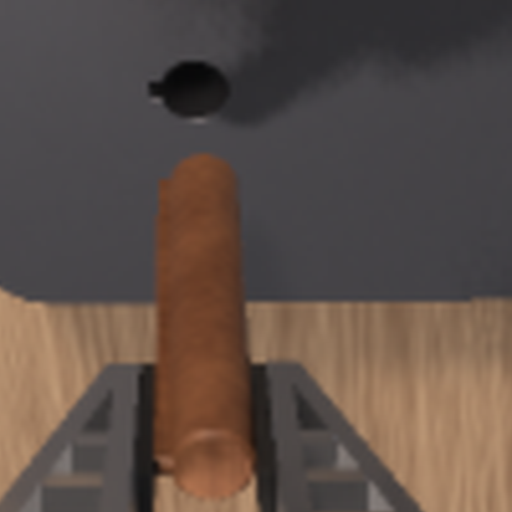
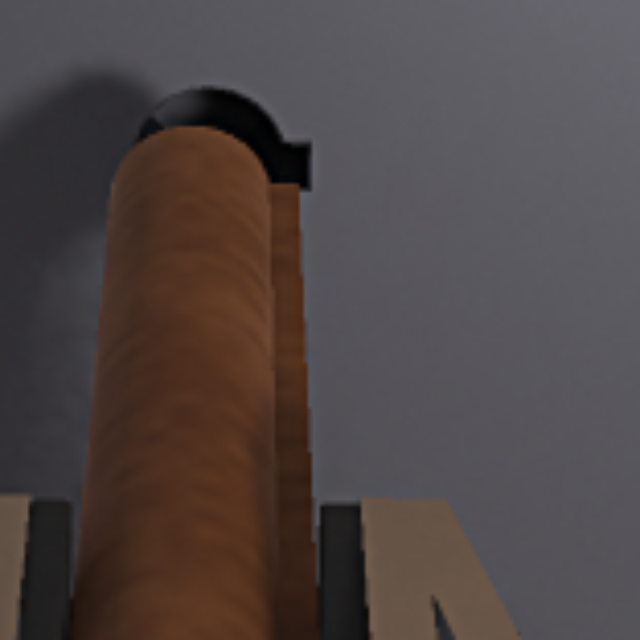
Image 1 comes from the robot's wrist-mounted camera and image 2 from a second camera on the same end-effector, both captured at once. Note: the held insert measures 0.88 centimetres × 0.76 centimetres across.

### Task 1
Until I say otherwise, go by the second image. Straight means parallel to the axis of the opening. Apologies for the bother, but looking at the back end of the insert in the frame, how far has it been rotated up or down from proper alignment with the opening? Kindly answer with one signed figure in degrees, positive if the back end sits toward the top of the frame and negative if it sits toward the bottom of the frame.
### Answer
-9.5°
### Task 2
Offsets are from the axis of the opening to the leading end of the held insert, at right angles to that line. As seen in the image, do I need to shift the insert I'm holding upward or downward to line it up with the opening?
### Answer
downward
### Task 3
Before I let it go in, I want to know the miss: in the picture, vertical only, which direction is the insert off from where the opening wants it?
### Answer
Up
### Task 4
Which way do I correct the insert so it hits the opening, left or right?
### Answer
right
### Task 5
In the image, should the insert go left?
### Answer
No
